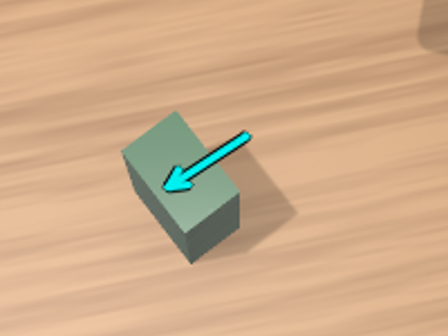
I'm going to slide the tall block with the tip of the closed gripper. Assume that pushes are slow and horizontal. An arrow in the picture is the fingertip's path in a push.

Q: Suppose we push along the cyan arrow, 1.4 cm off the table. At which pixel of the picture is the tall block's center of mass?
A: (183, 191)

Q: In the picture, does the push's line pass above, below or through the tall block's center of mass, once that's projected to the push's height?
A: Above it

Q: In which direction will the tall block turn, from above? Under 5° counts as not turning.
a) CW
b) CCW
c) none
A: b
